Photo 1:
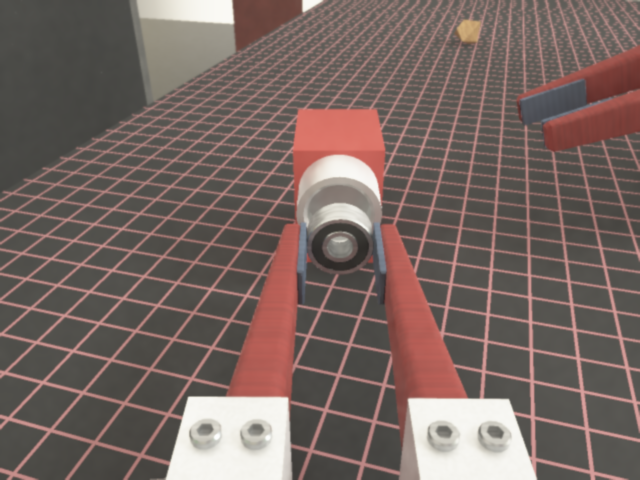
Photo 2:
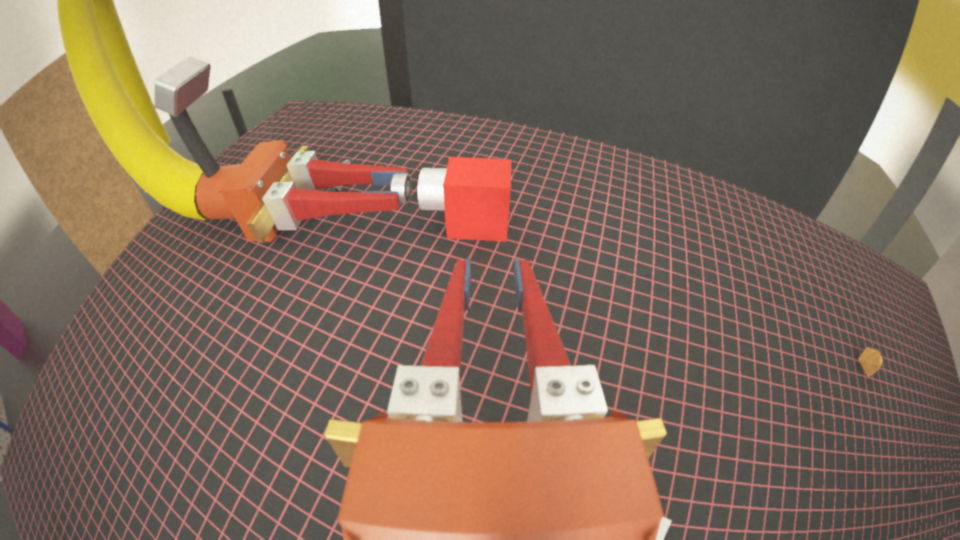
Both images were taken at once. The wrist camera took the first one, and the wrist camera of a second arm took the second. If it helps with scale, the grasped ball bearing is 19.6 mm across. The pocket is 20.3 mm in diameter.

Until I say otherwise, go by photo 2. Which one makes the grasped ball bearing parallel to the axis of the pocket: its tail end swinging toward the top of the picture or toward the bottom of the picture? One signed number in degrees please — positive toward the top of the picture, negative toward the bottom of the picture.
0

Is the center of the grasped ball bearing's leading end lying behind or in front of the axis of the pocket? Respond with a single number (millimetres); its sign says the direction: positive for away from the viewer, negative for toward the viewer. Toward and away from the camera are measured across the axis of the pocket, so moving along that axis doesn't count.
0.0
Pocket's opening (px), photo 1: (339, 215)
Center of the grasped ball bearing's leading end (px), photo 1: (339, 231)
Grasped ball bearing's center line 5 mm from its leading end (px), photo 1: (339, 240)
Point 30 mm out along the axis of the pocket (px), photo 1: (340, 270)
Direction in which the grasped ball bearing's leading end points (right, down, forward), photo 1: [0.01, -0.54, 0.84]
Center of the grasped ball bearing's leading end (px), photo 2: (407, 188)
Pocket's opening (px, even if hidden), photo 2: (422, 188)
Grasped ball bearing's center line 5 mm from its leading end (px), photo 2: (400, 188)
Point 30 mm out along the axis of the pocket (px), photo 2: (379, 188)
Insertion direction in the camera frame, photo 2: [1.00, 0.06, -0.05]
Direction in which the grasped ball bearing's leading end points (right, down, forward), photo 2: [1.00, 0.06, -0.05]
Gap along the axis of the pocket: 10.0 mm
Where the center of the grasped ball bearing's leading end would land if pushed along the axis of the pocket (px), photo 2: (422, 188)
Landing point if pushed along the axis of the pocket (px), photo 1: (339, 215)
